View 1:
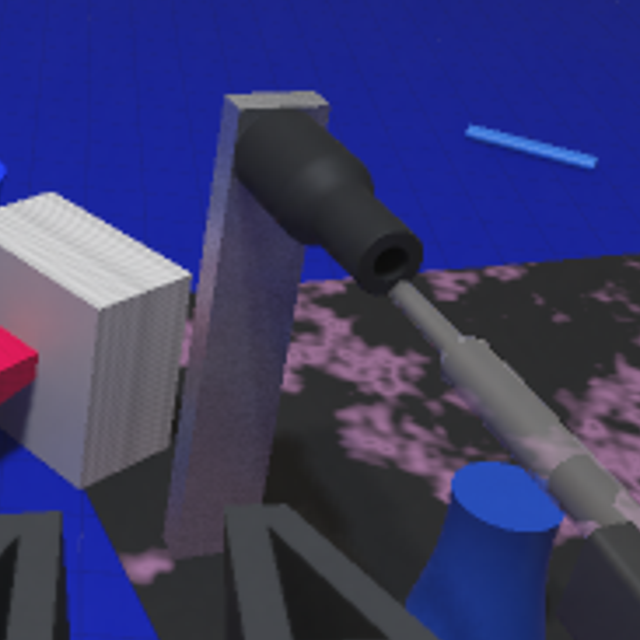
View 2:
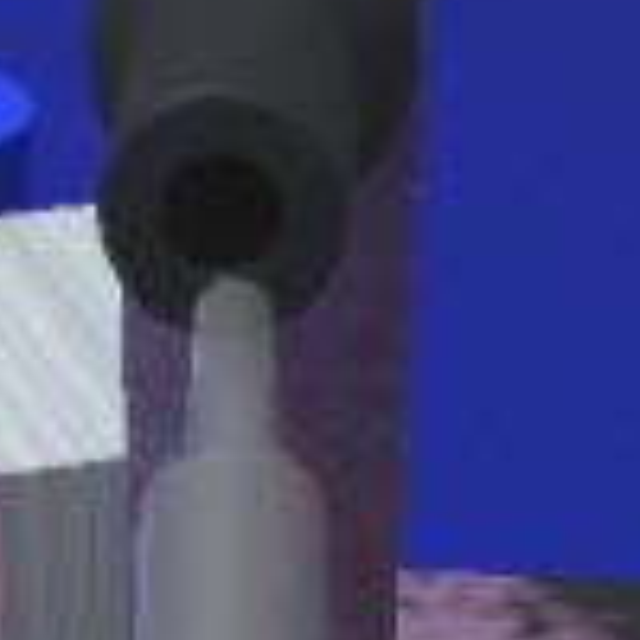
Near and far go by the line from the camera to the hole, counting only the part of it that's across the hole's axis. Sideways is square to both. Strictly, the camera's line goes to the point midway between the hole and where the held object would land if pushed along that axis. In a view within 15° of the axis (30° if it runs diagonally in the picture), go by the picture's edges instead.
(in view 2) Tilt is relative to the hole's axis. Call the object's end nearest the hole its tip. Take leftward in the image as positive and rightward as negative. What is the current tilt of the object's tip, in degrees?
4.7°
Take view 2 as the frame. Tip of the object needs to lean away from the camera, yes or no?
Yes
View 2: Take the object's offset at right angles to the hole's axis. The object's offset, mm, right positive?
2 mm
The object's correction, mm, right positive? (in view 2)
-2 mm
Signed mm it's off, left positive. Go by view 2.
-2 mm
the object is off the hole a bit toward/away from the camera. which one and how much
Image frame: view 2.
away, 4 mm
